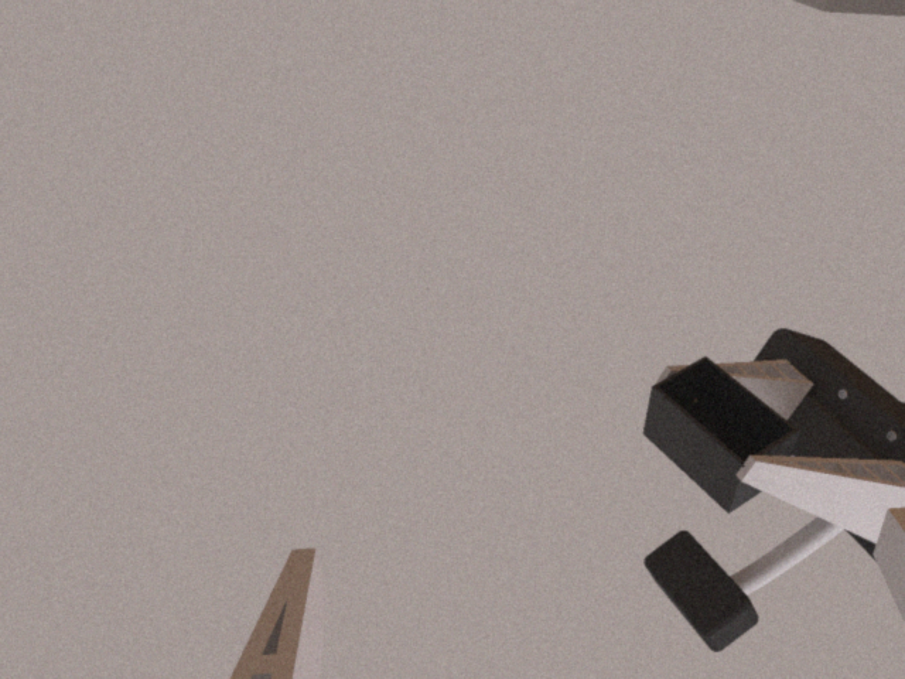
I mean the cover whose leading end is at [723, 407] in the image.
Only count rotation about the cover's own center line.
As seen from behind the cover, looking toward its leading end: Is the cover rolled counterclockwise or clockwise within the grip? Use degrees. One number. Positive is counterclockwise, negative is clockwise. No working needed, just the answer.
-12.9
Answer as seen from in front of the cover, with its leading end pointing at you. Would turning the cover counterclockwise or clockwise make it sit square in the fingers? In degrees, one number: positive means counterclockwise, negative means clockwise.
-12.9
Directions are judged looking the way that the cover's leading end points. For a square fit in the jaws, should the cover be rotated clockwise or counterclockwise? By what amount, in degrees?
Counterclockwise, 12.9°
